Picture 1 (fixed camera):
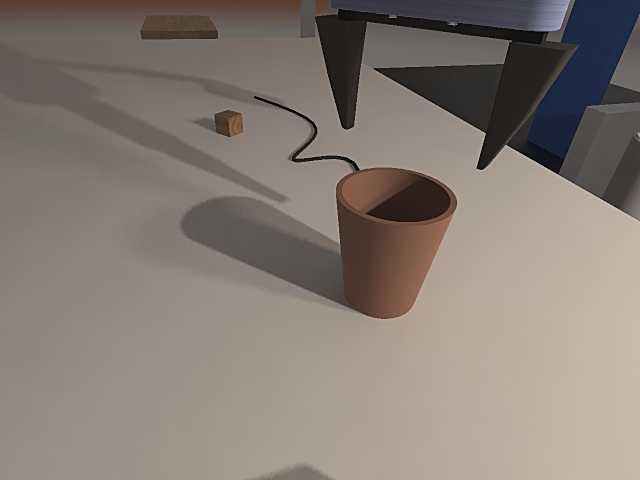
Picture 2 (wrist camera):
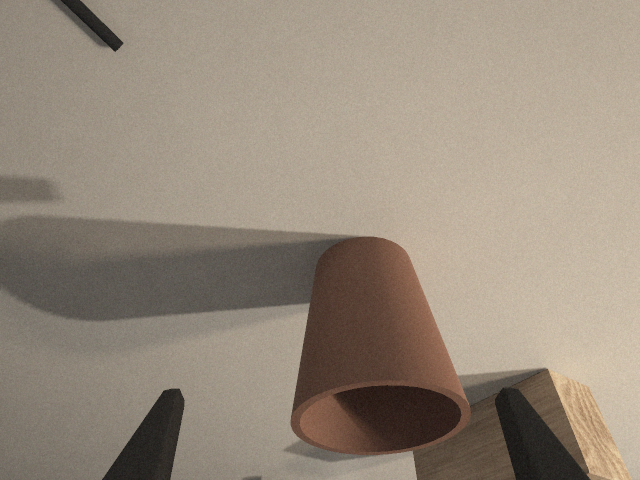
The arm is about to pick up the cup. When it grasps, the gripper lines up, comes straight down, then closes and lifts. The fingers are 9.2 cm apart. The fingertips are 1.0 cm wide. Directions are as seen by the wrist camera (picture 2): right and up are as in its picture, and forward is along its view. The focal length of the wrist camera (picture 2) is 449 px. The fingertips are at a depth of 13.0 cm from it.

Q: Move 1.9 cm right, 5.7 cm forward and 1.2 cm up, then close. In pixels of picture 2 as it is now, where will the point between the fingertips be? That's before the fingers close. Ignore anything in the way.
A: (381, 317)

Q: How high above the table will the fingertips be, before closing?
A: 3.8 cm

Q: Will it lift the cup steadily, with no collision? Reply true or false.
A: true

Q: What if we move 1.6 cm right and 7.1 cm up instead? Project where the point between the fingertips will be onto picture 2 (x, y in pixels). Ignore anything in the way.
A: (397, 149)

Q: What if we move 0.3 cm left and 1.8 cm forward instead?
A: (329, 375)

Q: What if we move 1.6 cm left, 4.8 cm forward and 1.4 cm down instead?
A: (296, 387)

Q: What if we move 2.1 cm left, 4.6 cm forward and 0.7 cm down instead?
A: (283, 370)
